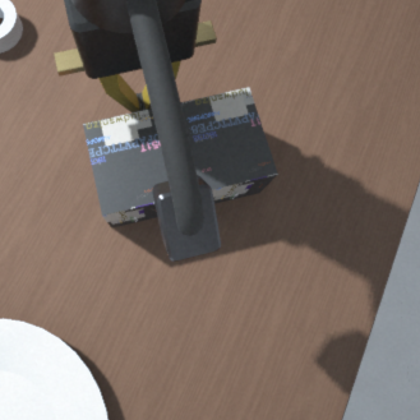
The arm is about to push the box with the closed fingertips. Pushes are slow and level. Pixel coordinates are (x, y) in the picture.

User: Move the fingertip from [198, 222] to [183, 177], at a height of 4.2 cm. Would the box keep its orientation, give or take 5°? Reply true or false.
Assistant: true

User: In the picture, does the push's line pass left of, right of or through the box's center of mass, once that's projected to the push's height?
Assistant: Through it

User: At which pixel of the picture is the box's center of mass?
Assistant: [177, 160]
